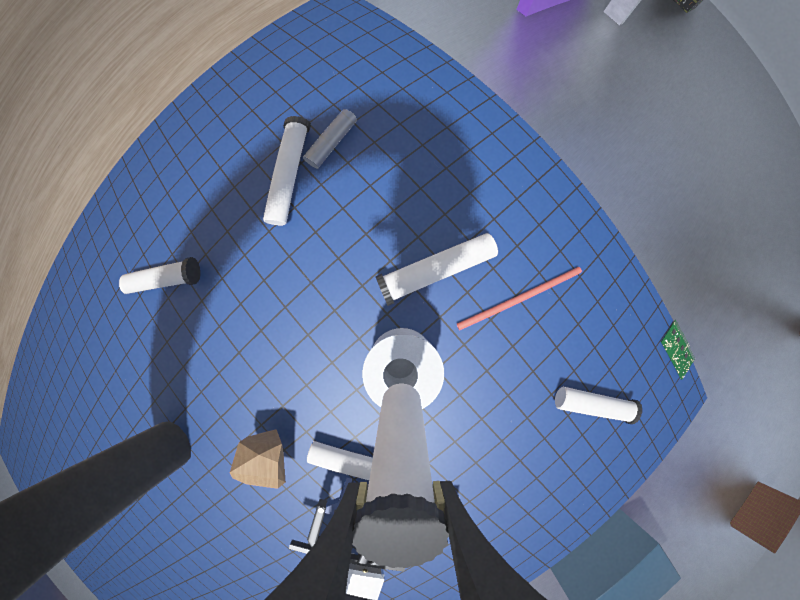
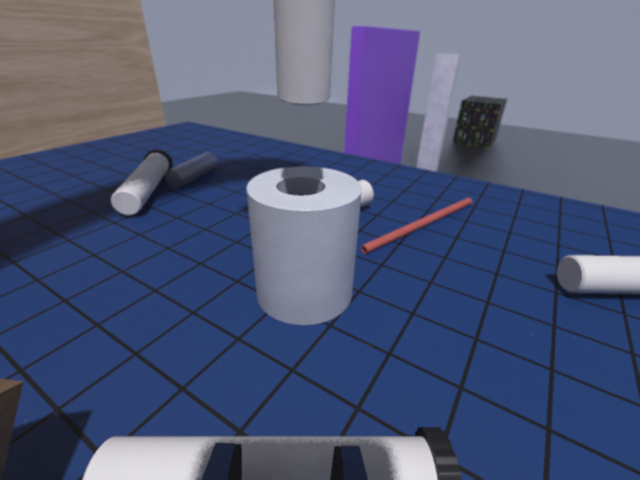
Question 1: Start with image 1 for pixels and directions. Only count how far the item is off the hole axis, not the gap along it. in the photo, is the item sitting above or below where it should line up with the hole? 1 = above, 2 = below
2
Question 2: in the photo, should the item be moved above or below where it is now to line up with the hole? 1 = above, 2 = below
1
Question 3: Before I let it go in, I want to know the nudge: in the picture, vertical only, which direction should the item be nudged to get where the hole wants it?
Up
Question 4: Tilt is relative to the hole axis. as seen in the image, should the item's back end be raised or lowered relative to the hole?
it should be raised.
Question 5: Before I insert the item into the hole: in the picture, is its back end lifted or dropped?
Dropped
